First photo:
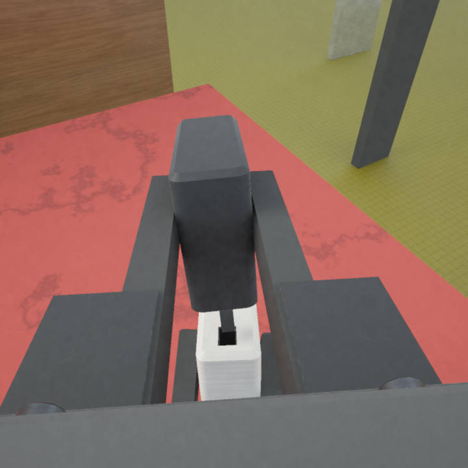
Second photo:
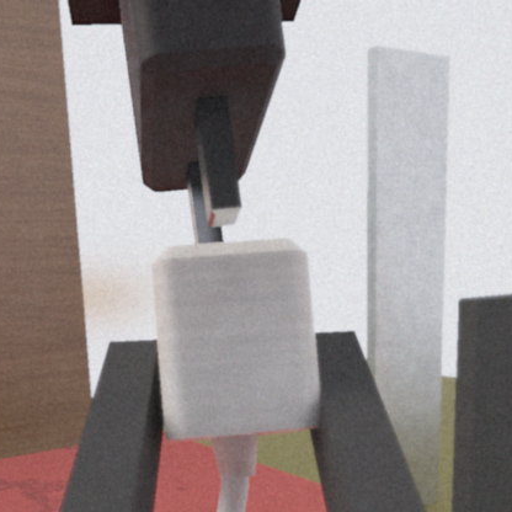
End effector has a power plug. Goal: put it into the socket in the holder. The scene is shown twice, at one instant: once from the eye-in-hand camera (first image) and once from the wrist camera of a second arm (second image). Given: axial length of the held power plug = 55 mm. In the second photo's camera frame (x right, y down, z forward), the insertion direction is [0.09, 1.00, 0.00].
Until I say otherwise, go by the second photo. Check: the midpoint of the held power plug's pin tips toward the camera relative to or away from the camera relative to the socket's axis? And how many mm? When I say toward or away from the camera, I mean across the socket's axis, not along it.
0 mm
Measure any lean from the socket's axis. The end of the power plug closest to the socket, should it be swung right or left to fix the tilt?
It should be swung left.
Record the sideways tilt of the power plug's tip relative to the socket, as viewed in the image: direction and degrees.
Right, 2.7°
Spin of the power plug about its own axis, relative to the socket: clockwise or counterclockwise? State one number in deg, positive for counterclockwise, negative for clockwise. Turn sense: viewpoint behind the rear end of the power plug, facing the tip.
2.4
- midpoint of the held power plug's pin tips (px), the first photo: (226, 301)
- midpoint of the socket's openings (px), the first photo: (227, 311)
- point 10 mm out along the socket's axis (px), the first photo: (225, 288)
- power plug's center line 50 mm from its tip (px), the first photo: (209, 158)
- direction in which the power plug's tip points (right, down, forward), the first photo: [0.08, 0.85, 0.52]
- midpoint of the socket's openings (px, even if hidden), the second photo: (220, 273)
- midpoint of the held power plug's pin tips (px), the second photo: (217, 242)
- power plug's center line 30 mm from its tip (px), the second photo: (190, 40)
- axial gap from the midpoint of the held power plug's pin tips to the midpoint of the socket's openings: 4 mm
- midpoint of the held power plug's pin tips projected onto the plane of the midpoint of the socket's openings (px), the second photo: (220, 272)
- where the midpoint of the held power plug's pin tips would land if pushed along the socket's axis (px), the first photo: (226, 311)
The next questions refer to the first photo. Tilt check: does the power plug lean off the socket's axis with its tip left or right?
right
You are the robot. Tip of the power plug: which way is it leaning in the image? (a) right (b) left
a
